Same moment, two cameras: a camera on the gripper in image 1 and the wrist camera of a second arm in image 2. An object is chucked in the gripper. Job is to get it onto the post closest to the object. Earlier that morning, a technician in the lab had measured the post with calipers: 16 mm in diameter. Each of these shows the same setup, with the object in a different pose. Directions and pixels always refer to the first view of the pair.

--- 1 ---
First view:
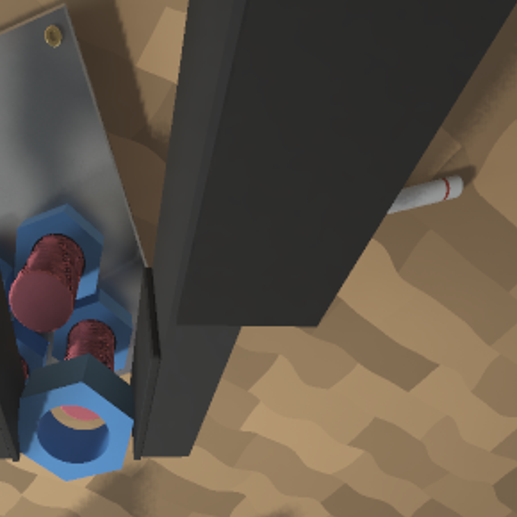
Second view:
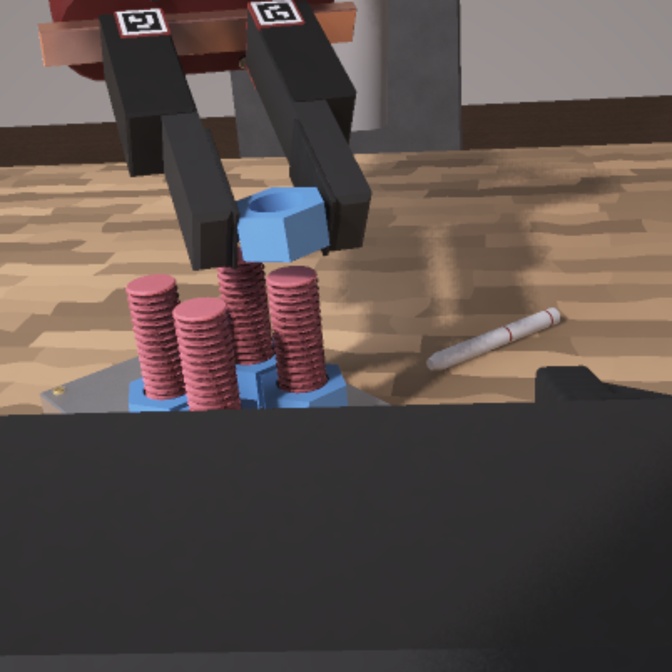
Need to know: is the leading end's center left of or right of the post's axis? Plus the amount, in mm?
left, 1 mm

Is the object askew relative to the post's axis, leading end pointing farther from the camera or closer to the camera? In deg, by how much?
closer, 2°
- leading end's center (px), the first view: [81, 403]
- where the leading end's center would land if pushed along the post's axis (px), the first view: [83, 387]

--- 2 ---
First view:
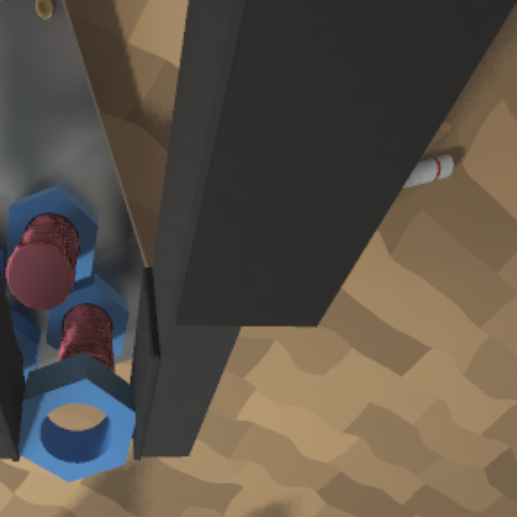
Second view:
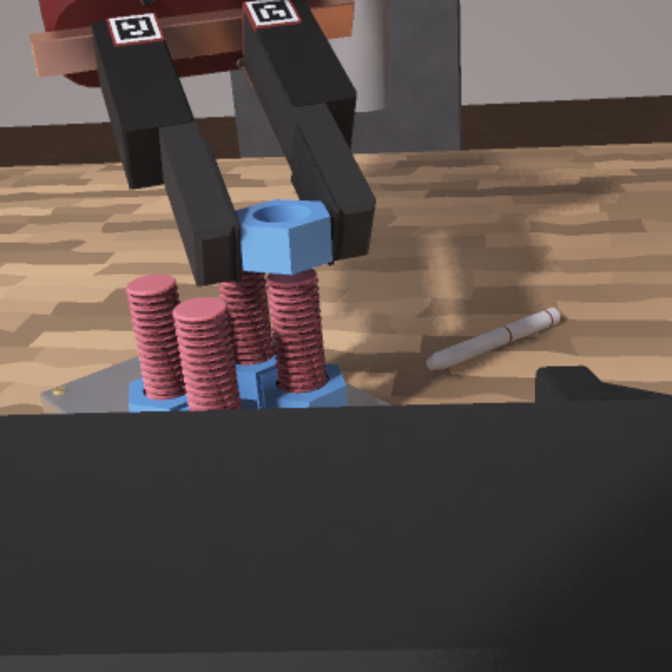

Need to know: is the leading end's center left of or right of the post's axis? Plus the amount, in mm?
left, 2 mm

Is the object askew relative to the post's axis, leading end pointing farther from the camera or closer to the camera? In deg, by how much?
closer, 1°
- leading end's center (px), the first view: [77, 403]
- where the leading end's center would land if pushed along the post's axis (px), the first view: [77, 390]

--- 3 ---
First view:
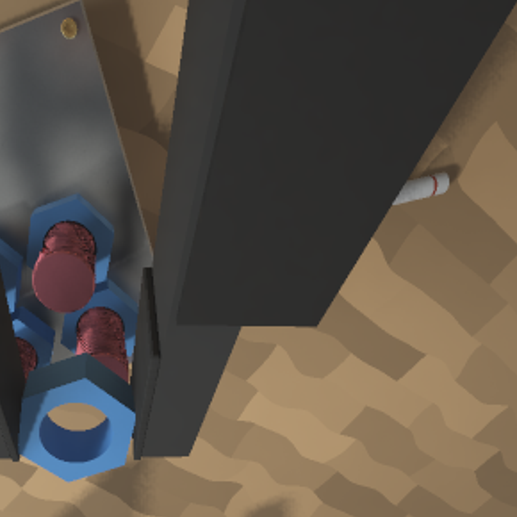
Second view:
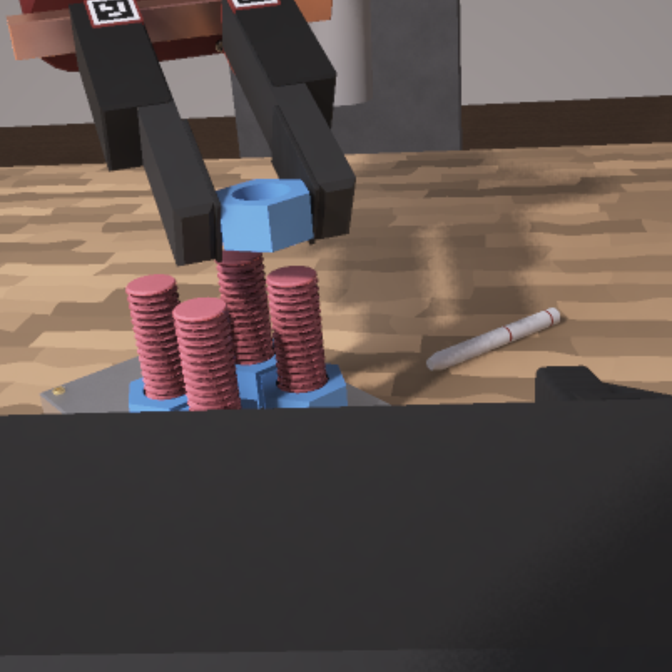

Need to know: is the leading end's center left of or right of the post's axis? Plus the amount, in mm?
left, 6 mm

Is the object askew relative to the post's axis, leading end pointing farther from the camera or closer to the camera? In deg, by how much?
0°
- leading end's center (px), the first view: [77, 403]
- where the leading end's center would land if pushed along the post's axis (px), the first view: [79, 379]

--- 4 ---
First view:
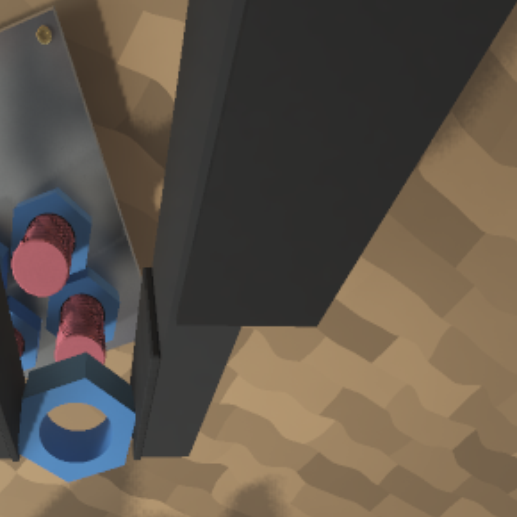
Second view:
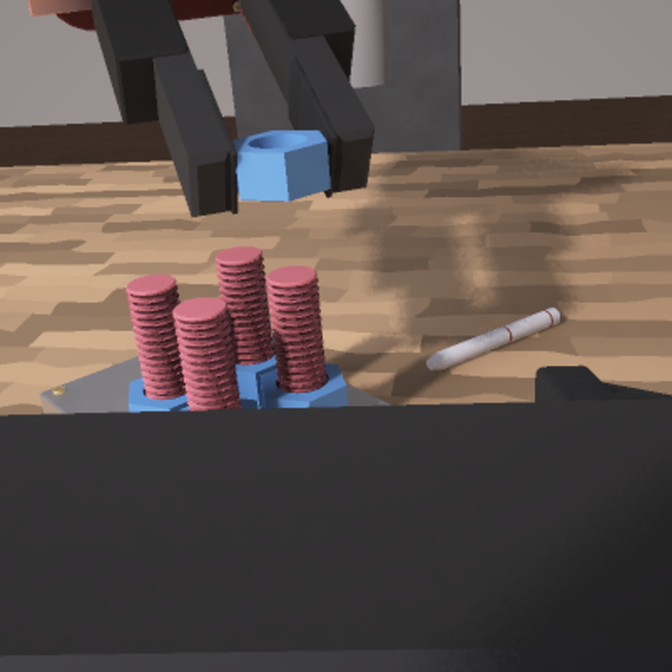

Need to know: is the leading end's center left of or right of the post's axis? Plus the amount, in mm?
0 mm

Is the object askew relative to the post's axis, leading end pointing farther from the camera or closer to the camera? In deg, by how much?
0°
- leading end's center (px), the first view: [77, 403]
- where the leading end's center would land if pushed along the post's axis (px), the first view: [80, 358]
